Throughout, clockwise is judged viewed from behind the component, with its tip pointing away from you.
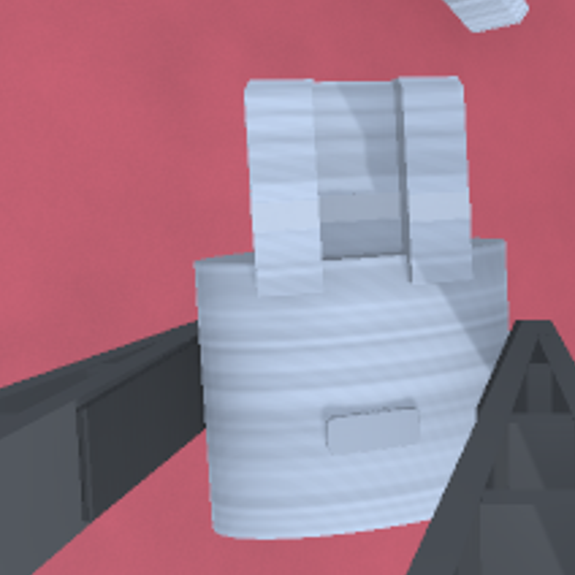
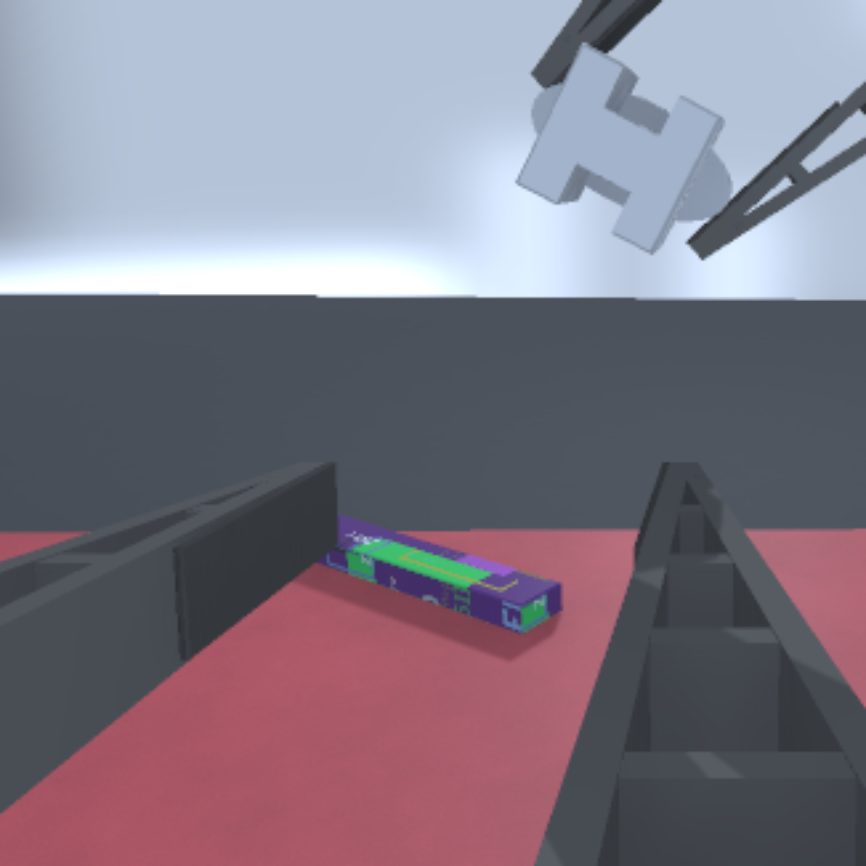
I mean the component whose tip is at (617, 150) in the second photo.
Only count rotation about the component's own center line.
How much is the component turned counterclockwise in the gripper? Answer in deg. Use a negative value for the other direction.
-20
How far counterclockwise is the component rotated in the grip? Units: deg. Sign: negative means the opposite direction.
-20
